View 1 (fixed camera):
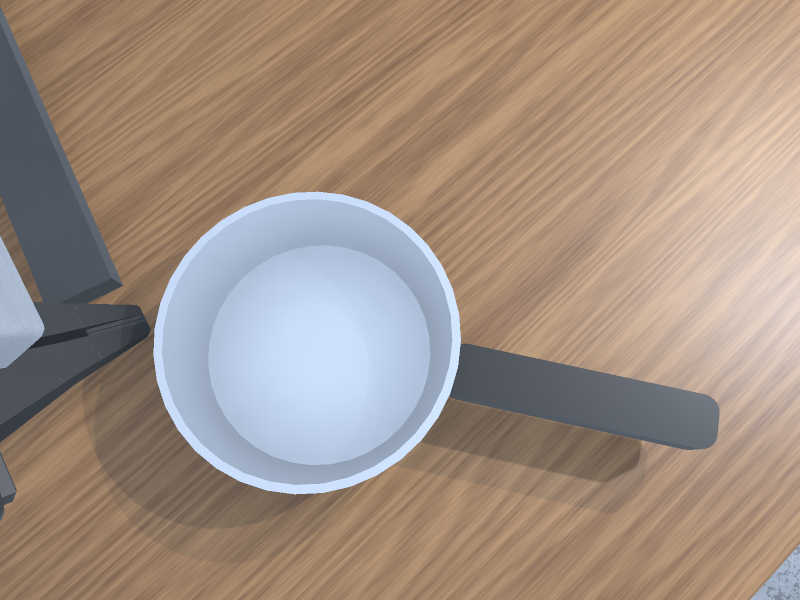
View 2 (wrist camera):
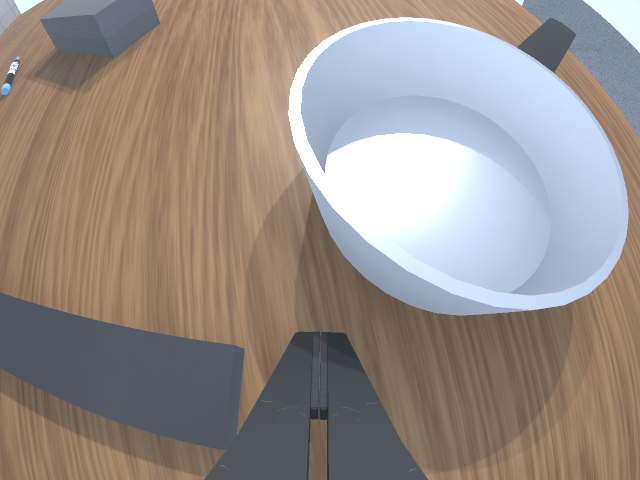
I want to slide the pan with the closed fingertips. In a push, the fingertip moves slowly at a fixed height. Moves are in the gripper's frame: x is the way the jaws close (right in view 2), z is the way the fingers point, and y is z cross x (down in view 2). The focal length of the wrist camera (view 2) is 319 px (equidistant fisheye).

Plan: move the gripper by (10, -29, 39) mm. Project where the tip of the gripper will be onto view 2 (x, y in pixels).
(350, 197)

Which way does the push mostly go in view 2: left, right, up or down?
up

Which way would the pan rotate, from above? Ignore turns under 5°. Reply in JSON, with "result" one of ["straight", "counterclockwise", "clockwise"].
{"result": "clockwise"}
